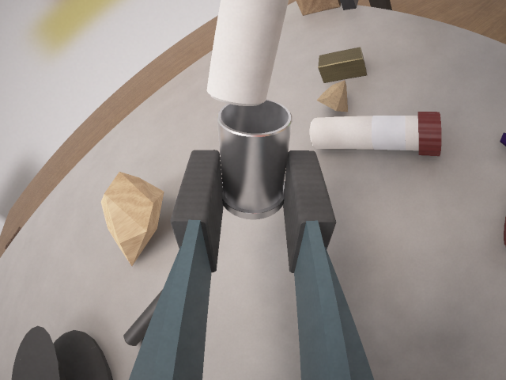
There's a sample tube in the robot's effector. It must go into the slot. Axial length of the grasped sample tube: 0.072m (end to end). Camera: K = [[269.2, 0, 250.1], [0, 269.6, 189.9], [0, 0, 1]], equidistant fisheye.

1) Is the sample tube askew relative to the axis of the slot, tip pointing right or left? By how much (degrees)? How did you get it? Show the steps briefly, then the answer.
Tip at (236, 96)
20 mm back along its center line: (247, 33)
If it were straight, that would be at (235, 33)
The difference has a component of 12.7 px right
At about 3.61 px/mm, that's 12.7 / 3.61 = 3.5 mm
Its tail end leans asin(3.5 / 20) = 10° that way, so its tip points left
So: Left, 10 deg
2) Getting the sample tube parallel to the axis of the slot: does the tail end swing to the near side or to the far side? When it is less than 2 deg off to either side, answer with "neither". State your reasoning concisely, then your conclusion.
If it were straight, the sample tube would be seen about 63° from end-on
It's seen about 73° from end-on
Its tail end leans 73 - 63 = 10° to the far side, so its tip points to the near side
So: Near side
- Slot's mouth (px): (254, 114)
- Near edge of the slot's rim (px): (255, 133)
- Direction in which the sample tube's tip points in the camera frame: [-0.18, 0.79, 0.59]
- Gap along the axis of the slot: 5.8 mm
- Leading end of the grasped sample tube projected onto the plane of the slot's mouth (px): (236, 112)
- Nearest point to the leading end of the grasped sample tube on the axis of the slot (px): (255, 98)
